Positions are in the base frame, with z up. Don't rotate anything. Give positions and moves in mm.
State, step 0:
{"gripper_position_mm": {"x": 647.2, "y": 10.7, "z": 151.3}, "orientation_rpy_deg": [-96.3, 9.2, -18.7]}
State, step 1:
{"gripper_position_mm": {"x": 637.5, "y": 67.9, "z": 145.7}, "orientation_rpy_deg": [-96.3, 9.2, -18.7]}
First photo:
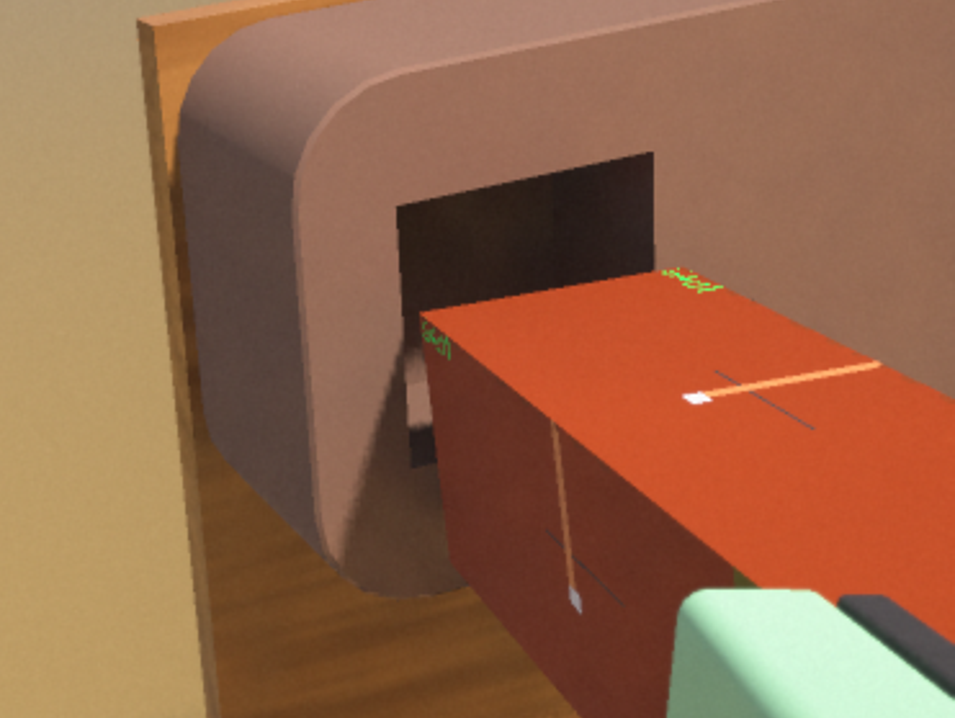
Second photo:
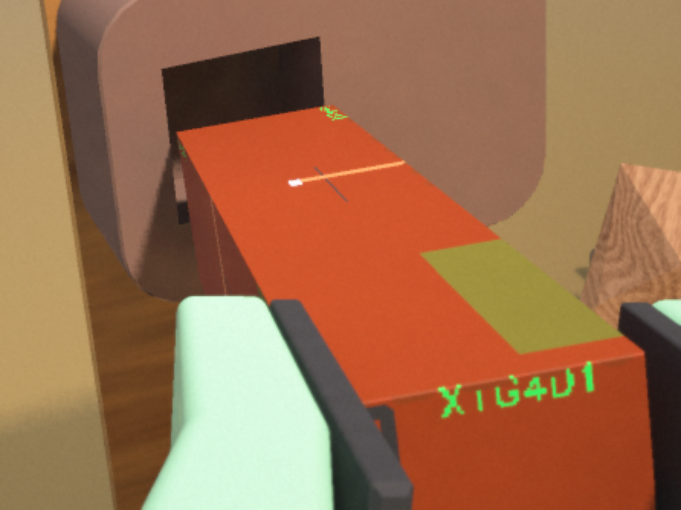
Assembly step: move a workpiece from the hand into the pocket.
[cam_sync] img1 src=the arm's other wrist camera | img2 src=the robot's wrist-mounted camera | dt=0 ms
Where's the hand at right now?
{"x": 637.5, "y": 67.9, "z": 145.7}
